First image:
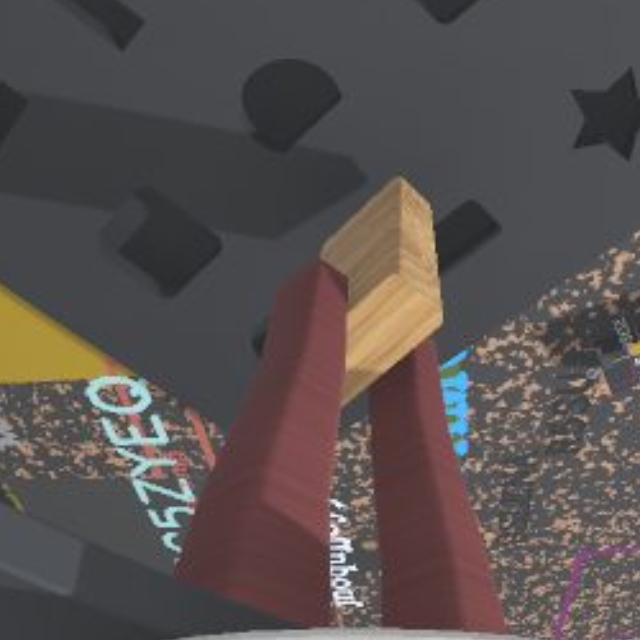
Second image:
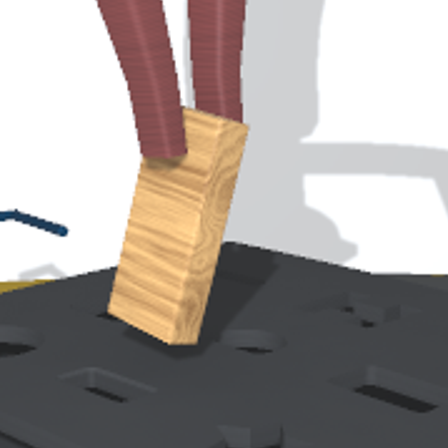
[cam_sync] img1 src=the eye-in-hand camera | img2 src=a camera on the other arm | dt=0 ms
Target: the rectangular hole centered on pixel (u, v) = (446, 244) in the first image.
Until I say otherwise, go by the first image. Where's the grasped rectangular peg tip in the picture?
[376, 227]
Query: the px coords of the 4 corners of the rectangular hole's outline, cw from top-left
[393, 260], [470, 199], [501, 229], [424, 286]
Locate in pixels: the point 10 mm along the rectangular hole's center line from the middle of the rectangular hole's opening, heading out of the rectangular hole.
[449, 266]
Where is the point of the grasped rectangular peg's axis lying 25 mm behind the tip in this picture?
[372, 263]
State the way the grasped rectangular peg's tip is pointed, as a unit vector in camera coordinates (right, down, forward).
[0.06, -0.45, 0.89]
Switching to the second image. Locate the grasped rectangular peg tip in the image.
[151, 326]
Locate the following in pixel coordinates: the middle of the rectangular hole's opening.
[105, 383]
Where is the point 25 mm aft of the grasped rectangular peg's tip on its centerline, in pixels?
[170, 244]
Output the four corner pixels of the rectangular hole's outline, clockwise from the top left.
[56, 377], [91, 367], [156, 390], [121, 401]
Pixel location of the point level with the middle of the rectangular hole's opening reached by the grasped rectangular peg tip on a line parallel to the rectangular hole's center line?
[152, 361]
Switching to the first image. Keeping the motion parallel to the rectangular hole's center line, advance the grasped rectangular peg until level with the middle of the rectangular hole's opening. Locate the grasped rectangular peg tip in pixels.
[375, 205]
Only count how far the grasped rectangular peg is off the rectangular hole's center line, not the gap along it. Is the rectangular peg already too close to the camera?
Yes
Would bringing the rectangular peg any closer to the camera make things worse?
Yes
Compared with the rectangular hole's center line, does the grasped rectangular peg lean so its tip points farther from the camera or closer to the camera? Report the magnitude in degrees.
15 degrees farther
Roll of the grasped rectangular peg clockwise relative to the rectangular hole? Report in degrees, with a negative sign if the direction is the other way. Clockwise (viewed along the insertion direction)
0
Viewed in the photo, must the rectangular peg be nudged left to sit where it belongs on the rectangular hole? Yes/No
No
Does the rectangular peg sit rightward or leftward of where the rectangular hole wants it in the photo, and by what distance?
Leftward, 18.1 mm
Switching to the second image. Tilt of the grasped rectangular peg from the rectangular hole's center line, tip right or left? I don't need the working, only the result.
left
